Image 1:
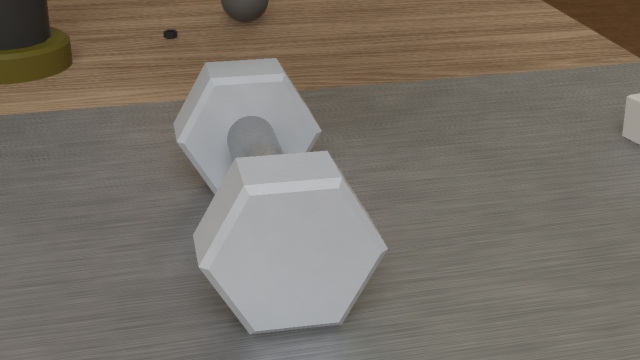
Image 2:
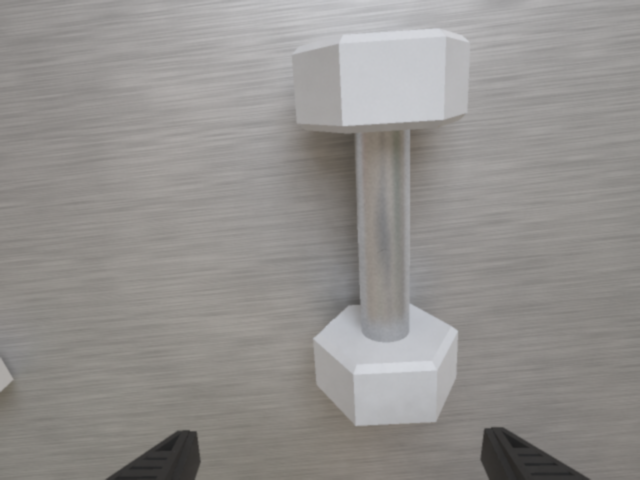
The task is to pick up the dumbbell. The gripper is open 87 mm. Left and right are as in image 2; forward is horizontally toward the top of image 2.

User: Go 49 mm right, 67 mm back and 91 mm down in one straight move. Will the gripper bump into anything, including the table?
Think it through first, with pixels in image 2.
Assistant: Path of the gripper's tip: [340, 444] to [420, 418]
Height above the table: 119 mm to 29 mm
Nothing is in the way.
Answer: No
